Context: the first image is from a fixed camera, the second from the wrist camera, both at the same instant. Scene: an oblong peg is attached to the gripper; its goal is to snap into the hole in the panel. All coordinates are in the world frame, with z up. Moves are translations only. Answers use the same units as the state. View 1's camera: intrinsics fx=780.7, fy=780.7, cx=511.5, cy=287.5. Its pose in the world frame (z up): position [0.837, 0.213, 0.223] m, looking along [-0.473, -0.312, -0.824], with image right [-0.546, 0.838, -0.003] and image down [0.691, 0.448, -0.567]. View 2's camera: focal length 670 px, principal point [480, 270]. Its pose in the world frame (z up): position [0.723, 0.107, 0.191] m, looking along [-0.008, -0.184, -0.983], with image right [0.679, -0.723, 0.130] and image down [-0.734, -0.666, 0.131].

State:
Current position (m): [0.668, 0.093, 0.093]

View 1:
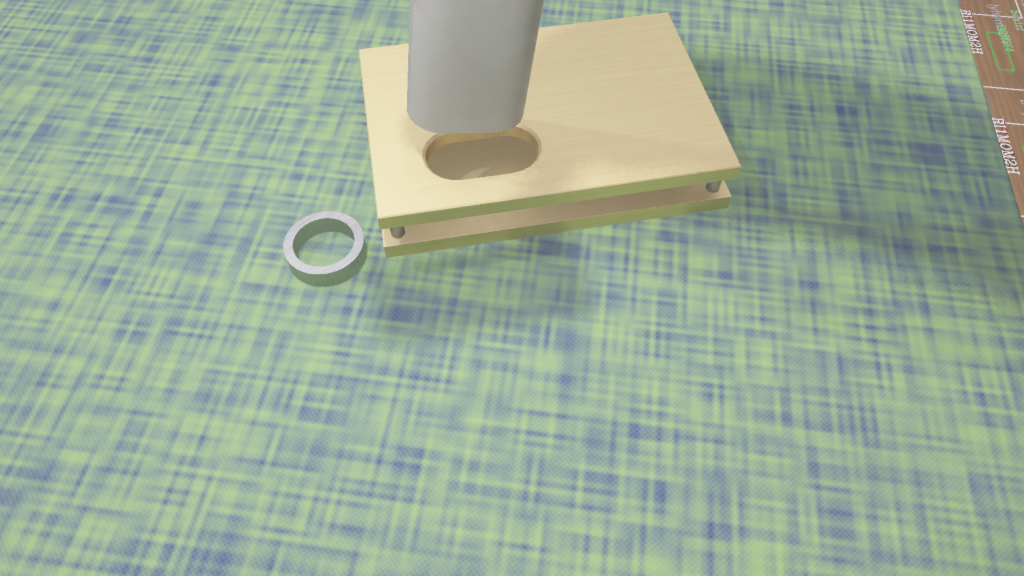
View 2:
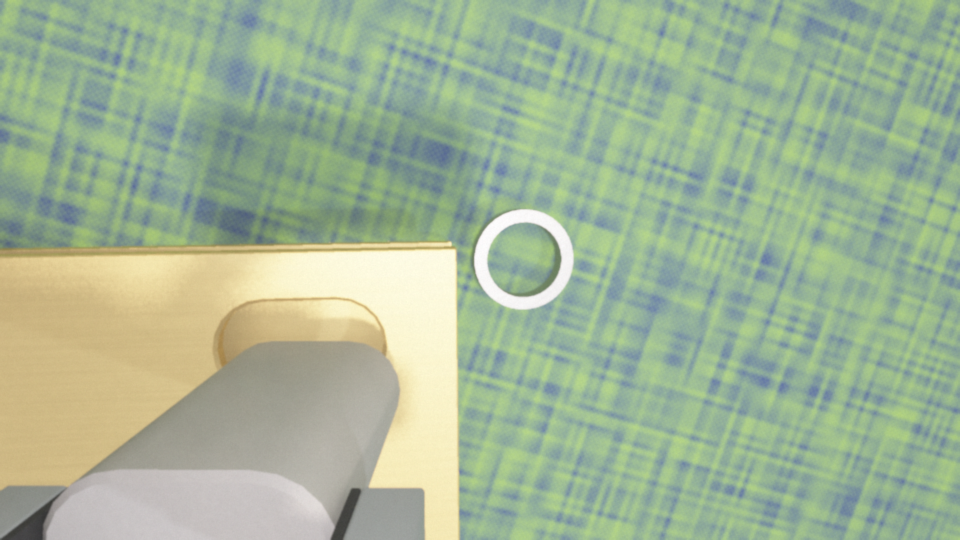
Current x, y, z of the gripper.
[0.668, 0.093, 0.093]
